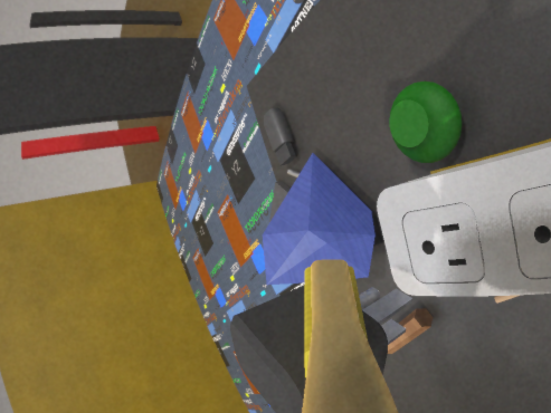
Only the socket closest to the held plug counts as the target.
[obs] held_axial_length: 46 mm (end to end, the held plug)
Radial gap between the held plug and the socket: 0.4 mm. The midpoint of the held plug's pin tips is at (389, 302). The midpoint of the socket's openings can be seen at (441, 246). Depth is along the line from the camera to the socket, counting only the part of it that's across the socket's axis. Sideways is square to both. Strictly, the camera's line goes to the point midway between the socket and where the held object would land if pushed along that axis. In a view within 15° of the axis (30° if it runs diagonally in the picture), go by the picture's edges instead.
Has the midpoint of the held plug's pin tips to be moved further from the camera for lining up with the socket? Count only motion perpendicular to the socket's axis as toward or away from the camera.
No
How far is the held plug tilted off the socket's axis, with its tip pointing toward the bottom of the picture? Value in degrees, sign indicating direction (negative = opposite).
-1
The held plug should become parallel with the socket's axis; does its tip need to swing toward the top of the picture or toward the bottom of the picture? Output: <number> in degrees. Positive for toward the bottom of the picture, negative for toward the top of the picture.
1
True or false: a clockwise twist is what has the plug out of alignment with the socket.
True
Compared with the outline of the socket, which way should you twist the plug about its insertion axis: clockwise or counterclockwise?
Twist it counterclockwise.
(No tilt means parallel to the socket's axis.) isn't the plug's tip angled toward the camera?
yes
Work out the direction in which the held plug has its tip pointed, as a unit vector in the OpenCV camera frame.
[0.79, -0.20, 0.57]
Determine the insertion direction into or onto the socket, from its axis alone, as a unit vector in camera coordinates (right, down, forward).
[0.76, -0.13, 0.63]
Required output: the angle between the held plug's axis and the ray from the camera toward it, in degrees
53 degrees
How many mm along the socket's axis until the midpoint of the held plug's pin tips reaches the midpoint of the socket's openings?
28.3 mm
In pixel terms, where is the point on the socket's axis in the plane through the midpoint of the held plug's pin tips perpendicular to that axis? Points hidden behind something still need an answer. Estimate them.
(394, 275)
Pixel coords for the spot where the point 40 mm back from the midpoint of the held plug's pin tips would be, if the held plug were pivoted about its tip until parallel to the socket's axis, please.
(284, 362)
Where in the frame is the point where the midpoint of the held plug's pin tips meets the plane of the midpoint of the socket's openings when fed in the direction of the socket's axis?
(436, 270)
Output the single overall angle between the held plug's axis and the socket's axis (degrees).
6 degrees
